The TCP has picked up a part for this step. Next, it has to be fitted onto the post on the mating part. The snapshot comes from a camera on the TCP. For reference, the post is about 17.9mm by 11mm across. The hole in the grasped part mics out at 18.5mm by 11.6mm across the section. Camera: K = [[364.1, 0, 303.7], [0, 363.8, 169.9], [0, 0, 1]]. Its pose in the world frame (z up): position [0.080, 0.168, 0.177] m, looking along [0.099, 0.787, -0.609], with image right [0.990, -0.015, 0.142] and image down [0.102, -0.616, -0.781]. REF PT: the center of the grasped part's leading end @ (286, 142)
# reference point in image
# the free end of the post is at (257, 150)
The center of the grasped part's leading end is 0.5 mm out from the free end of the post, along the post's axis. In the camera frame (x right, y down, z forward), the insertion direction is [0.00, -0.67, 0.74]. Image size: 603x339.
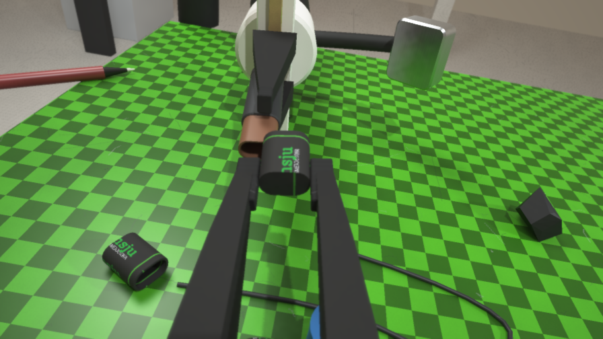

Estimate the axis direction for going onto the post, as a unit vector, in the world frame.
[0.00, 1.00, 0.08]
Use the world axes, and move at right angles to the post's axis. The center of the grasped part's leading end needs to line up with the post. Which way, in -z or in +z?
-z
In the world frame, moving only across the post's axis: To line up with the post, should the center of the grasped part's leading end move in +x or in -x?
-x
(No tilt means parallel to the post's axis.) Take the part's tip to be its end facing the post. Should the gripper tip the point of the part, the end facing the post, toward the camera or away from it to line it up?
Away from it
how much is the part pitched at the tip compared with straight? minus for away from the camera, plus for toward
+3°
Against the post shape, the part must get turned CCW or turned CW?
CW
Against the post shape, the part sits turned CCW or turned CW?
CCW
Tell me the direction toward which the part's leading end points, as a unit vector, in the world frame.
[-0.01, 0.99, 0.13]
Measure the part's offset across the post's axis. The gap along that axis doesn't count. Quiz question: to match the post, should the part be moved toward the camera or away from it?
Away from it
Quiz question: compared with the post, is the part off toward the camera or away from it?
Toward it
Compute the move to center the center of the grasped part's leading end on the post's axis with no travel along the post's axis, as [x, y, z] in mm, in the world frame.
[-13.1, 0.6, -7.3]
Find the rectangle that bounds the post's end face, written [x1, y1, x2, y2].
[238, 140, 276, 159]
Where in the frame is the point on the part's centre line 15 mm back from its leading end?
(285, 165)
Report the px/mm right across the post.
2.1
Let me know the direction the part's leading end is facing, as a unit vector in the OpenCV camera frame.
[0.00, -0.71, 0.70]
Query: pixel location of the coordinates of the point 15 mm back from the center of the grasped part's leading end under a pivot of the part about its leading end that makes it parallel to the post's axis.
(285, 163)
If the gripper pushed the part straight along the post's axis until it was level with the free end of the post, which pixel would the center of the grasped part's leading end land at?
(286, 141)
